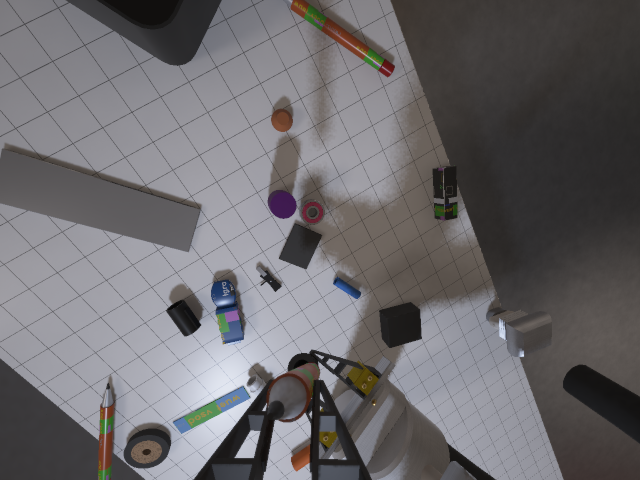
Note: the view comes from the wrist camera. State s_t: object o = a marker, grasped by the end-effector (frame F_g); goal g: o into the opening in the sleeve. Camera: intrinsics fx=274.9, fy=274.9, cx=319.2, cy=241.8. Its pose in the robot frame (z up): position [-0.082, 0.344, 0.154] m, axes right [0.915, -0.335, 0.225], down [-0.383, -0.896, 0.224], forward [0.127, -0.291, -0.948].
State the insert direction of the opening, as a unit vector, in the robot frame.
[0.00, -0.62, -0.79]

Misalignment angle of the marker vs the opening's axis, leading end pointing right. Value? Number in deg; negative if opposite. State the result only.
0

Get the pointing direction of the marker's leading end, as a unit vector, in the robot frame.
[0.00, -0.62, -0.79]

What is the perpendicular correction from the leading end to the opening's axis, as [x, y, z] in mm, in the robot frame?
[-7.1, 3.5, -2.7]
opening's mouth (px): (302, 368)
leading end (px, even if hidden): (311, 372)
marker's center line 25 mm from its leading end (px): (308, 374)
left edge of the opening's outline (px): (293, 368)
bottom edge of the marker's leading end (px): (311, 380)
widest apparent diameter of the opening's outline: 19 px
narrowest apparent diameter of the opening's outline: 17 px
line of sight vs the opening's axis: 6 deg
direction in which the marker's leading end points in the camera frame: [0.03, 0.38, 0.93]

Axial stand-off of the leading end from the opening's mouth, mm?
Hard to tell when looking along the axis: roughly 6 to 30 mm. A side view would settle it.
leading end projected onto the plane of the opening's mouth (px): (312, 370)
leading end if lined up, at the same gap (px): (299, 370)
